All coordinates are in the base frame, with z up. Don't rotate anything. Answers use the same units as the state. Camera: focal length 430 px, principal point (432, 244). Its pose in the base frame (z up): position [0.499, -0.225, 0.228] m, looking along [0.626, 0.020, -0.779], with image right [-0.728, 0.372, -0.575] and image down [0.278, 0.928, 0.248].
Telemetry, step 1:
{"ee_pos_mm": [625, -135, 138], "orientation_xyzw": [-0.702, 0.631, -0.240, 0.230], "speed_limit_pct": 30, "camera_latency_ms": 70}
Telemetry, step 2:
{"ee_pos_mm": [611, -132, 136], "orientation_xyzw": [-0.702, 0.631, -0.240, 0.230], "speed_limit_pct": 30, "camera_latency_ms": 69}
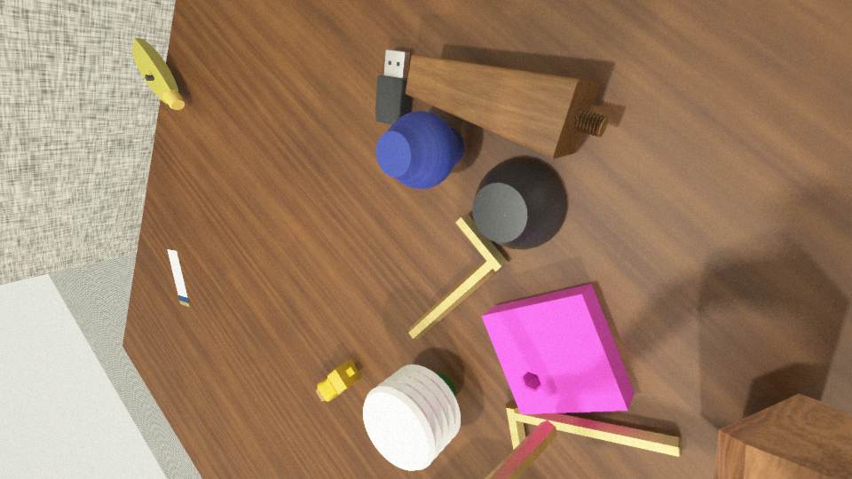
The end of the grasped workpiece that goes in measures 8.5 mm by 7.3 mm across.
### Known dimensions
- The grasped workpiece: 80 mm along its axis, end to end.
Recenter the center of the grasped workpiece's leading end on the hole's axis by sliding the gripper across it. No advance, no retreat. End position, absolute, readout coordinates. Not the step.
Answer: [619, -148, 136]
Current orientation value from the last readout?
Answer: [-0.702, 0.631, -0.240, 0.230]
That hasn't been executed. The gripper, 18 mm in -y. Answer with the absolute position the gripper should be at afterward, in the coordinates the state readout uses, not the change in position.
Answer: [611, -150, 136]
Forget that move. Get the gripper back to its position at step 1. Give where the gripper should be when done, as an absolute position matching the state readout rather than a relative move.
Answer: [625, -135, 138]
